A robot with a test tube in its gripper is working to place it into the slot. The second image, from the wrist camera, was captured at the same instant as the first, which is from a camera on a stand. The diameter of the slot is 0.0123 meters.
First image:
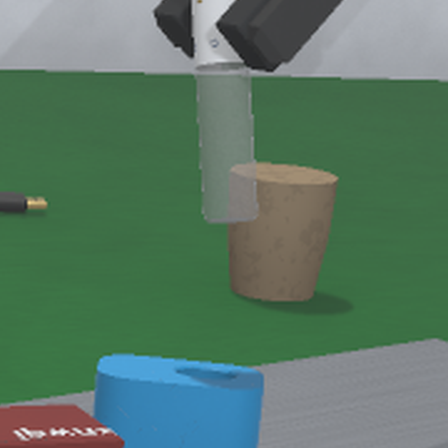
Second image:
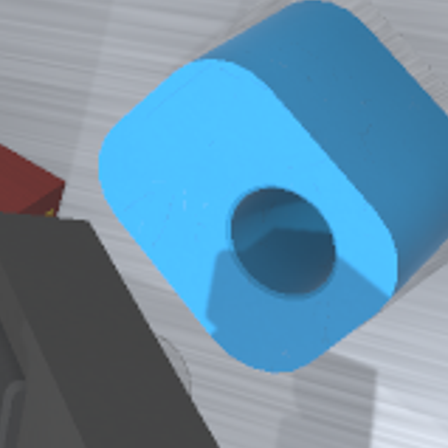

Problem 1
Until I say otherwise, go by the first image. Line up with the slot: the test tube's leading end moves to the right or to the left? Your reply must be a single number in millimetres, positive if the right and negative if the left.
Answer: -2
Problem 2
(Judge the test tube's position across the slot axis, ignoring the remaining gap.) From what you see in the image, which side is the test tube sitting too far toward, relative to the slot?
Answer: The right
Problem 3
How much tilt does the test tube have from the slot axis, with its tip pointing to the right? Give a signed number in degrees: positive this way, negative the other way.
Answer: 9
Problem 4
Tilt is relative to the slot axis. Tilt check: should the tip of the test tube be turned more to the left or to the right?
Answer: left
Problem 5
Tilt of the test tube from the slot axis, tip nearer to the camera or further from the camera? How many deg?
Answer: nearer, 13 deg
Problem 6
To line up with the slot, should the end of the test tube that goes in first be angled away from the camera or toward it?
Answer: away
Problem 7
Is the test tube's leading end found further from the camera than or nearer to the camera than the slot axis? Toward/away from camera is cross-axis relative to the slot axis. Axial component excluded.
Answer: nearer
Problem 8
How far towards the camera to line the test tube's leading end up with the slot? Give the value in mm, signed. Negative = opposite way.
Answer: -6
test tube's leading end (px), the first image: [230, 220]
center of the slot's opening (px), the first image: [205, 372]
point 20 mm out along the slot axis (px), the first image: [215, 274]
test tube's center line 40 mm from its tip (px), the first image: [219, 18]
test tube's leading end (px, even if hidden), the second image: [145, 381]
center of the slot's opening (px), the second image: [280, 242]
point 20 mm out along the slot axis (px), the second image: [213, 299]
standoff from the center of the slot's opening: 32 mm
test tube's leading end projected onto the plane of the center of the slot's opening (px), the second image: [258, 282]
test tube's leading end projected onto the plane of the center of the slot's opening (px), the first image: [214, 378]
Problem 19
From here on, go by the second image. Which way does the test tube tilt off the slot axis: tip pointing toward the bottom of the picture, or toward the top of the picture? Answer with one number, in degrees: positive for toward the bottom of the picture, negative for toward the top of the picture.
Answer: 15
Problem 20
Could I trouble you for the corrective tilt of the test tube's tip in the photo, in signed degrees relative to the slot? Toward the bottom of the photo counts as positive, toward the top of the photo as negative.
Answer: -15°
